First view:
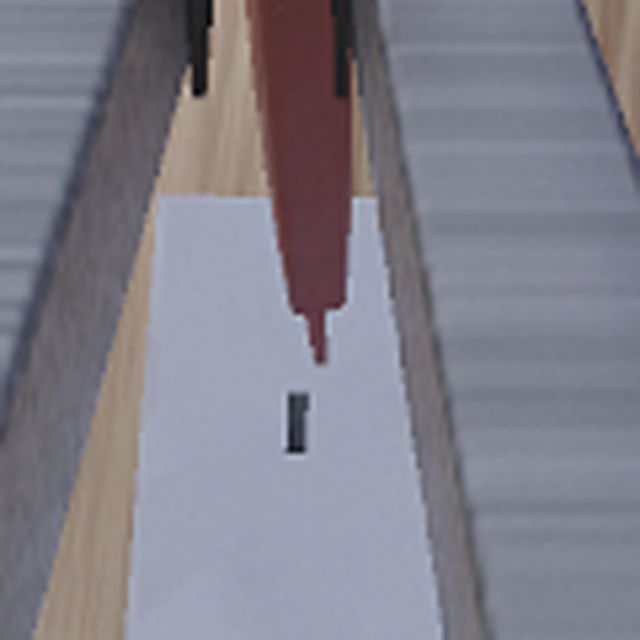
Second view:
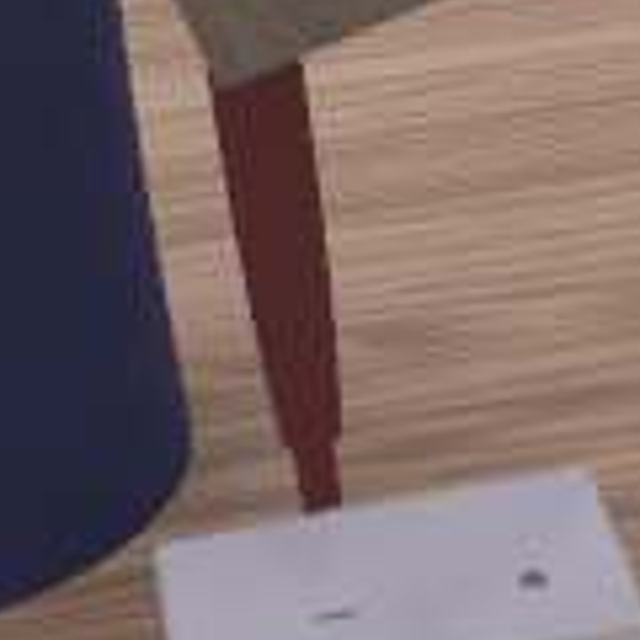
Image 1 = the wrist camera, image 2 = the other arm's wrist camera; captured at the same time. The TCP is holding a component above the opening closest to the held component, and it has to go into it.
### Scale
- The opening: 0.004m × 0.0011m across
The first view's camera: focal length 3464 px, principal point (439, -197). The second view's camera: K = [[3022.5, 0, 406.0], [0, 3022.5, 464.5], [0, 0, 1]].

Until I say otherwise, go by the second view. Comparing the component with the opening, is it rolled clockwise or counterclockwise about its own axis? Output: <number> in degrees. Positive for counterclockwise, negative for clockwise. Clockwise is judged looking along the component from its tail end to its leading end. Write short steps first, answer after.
Across its leading end, its midline runs from (304, 514) to (341, 502)
Matched to the opening, that would run from (303, 512) to (342, 504)
So it's rolled about 12° counterclockwise
=> +12

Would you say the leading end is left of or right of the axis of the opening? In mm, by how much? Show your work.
Leading end at (322, 508), opening at (336, 615)
Gap along the axis ≈ 10.8 mm
Pushed straight in, it lands at (338, 607)
Its miss has a component of 2.6 px right
Scale that way ≈ 10.96 px/mm
Offset = 2.6 / 10.96 = 0.2 mm
=> Right, 0.2 mm

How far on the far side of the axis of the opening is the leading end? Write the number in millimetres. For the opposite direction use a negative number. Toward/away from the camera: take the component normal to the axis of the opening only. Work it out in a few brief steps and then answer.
The second view: leading end at (322, 508), opening at (336, 615)
The first view: leading end at (315, 338), opening at (297, 422)
Let g be the gap along the axis, d the offset away from the second view's camera, and s the offset to the right in the second view
s ≈ 0.2 mm
In the second view it looks 9.7 mm out along the axis: 0.83 g + 0.56 d = 9.7
In the first view it looks 1.3 mm across the axis (right is positive): 0.99 d - 0.15 s = 1.3
Solving: g = 10.8 mm, d = 1.3 mm
=> +1.3

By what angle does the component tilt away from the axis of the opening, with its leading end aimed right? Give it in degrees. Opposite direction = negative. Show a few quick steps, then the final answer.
Leading end at (322, 508)
30 mm back along its center line: (276, 211)
If it were straight, that would be at (276, 211)
The difference has a component of 0.0 px right
At about 11.86 px/mm, that's 0.0 / 11.86 = 0.0 mm
Its tail end leans asin(0.0 / 30) = 0° that way
=> 0

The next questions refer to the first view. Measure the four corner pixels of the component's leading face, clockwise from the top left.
(303, 311), (316, 308), (328, 365), (314, 367)

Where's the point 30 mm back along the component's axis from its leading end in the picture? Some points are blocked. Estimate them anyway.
(297, 40)

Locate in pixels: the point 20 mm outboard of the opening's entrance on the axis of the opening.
(285, 249)

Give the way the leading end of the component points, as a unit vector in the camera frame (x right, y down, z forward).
[0.00, 0.60, 0.80]

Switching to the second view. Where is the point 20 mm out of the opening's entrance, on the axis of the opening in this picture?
(307, 429)

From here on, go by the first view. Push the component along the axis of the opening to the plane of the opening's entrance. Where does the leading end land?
(321, 427)
